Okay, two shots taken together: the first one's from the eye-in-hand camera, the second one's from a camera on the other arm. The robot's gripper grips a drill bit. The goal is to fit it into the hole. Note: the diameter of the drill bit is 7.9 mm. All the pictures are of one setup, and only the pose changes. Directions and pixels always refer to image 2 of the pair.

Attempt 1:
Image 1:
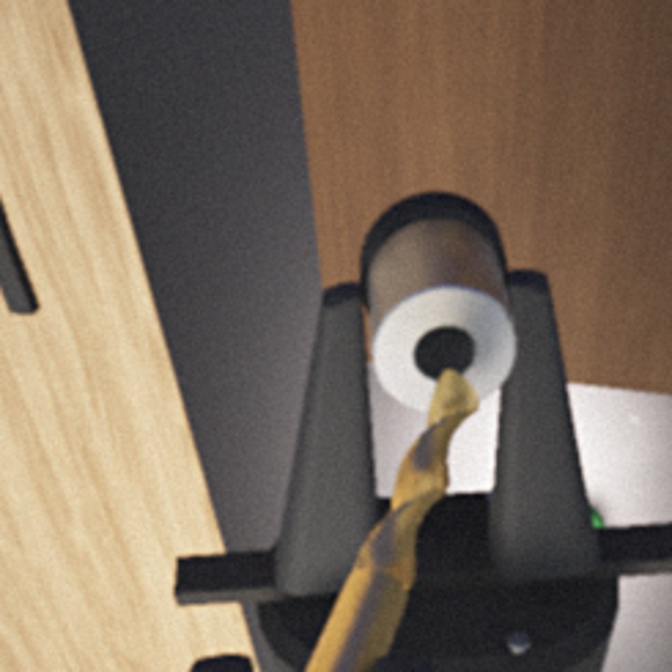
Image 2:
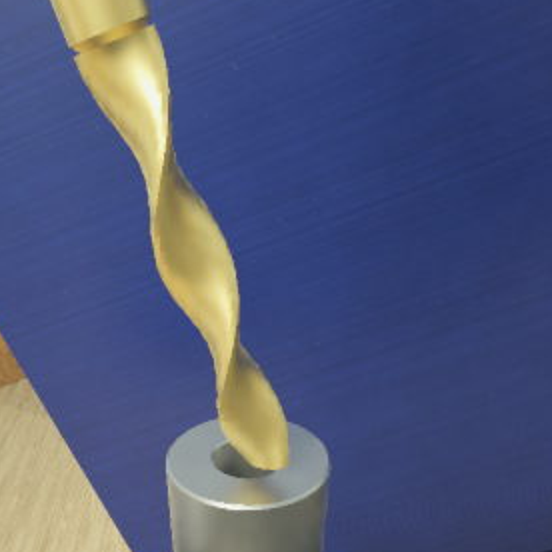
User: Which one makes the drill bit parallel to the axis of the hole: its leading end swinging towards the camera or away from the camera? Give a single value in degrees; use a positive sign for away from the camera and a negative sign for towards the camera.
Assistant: 2
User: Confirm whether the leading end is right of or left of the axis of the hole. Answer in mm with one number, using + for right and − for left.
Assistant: 2.4
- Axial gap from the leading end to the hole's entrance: 2.7 mm

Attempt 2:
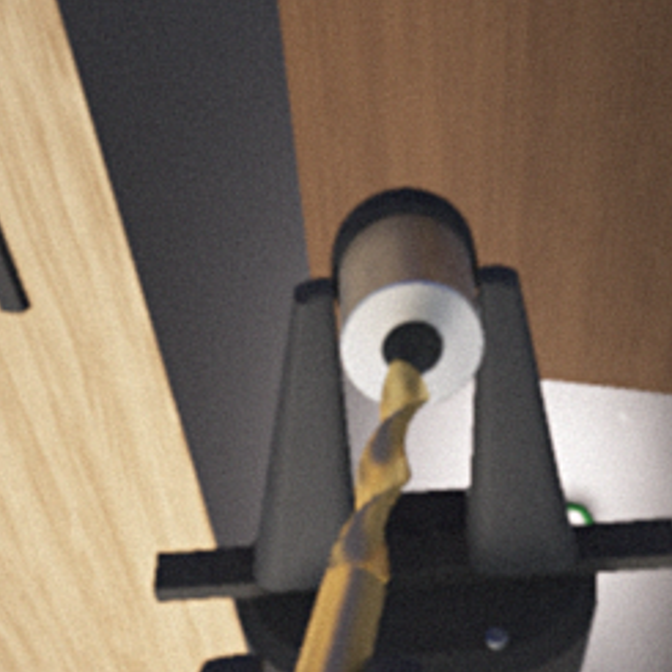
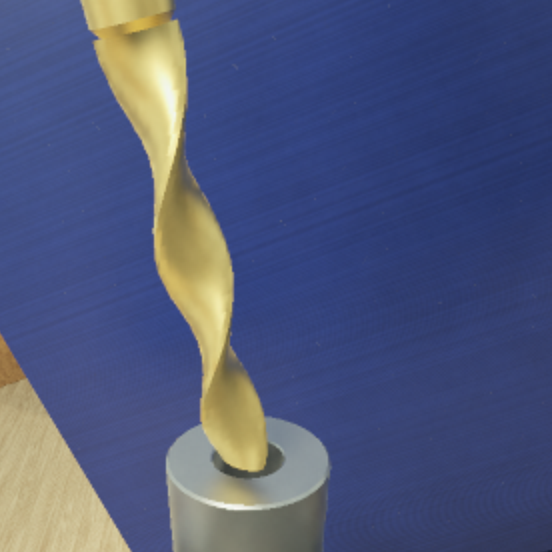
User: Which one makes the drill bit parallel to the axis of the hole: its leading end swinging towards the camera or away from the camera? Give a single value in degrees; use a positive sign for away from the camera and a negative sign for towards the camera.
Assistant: 1
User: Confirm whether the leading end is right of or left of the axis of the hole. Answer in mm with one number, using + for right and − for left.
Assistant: -0.7
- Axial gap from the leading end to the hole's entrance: 2.1 mm

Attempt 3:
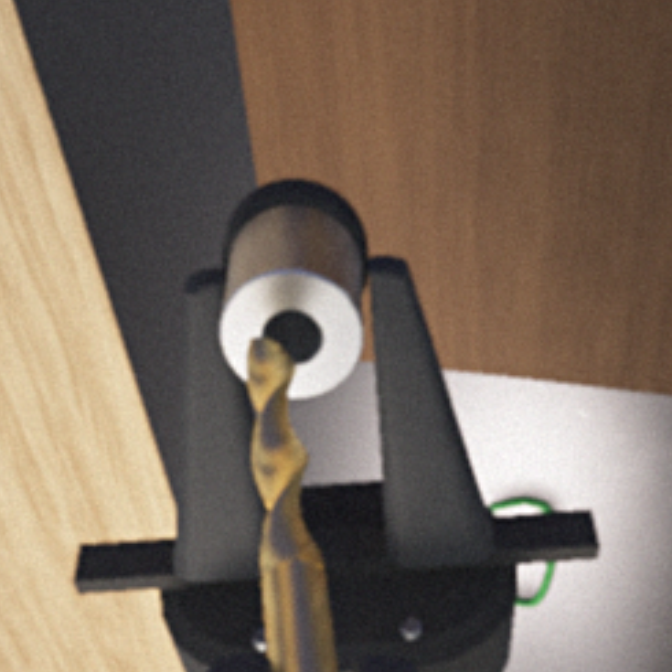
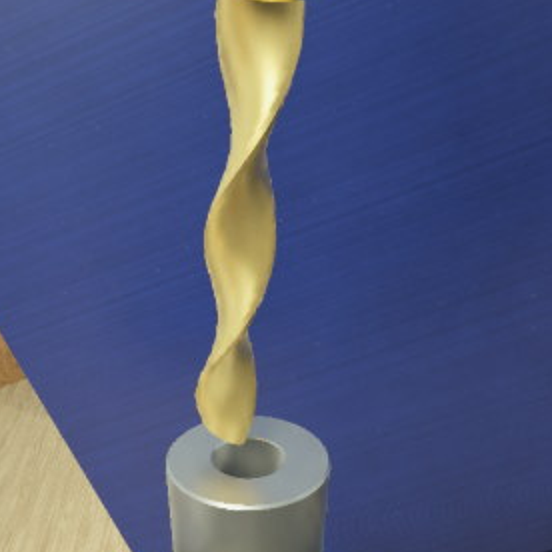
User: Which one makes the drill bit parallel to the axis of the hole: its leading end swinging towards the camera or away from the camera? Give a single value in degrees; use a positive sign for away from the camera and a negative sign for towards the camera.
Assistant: -5
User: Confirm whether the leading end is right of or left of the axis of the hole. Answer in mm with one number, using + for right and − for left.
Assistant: -3.4
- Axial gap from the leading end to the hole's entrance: 4.1 mm

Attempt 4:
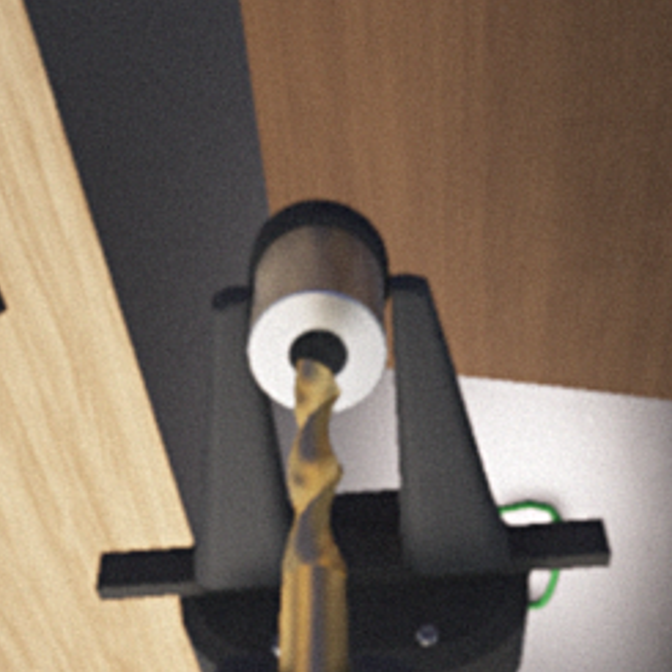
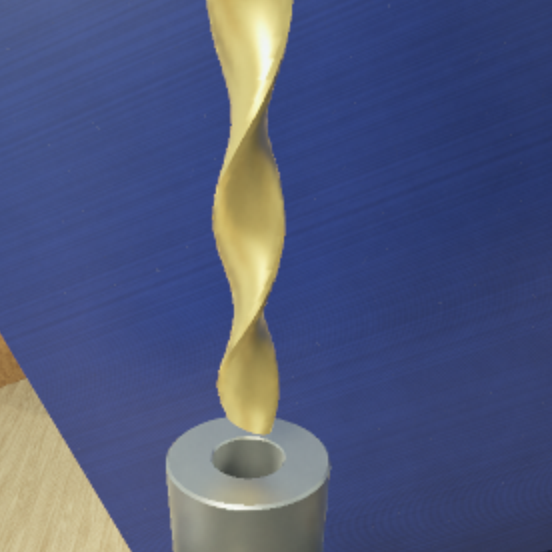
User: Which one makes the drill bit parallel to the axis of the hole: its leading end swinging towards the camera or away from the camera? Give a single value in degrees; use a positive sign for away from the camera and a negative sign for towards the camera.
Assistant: 0
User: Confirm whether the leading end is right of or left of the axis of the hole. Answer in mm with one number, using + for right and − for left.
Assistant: 0.0
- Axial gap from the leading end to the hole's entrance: 5.5 mm
